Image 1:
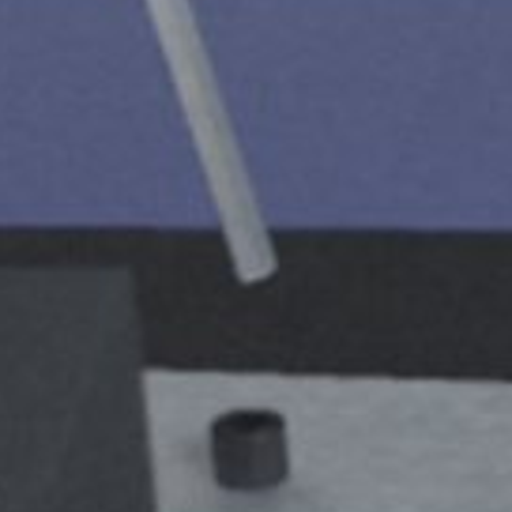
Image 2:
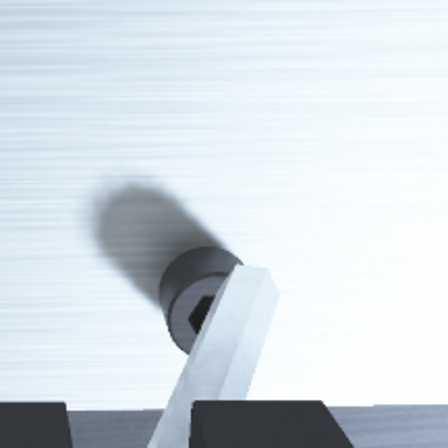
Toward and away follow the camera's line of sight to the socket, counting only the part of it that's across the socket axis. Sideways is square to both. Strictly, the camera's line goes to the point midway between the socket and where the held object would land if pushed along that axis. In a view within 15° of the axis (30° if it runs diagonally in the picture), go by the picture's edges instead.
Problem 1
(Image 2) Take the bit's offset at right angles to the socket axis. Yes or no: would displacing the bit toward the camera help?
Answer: No
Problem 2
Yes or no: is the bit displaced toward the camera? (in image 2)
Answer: Yes
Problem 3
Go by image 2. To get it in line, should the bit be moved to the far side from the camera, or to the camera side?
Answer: To the far side from the camera, 10 mm.
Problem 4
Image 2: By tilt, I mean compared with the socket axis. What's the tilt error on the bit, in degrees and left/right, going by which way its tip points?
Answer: 12.7° right
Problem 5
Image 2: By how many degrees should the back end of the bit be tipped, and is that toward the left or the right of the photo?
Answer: 12.7°, toward the right.
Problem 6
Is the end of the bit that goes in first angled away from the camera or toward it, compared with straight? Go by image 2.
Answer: away
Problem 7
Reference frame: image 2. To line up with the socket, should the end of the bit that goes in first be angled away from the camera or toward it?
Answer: toward
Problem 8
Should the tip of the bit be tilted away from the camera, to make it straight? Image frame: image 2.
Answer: No
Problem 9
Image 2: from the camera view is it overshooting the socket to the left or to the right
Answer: to the right
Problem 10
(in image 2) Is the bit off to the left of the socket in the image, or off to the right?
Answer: It's off to the right.
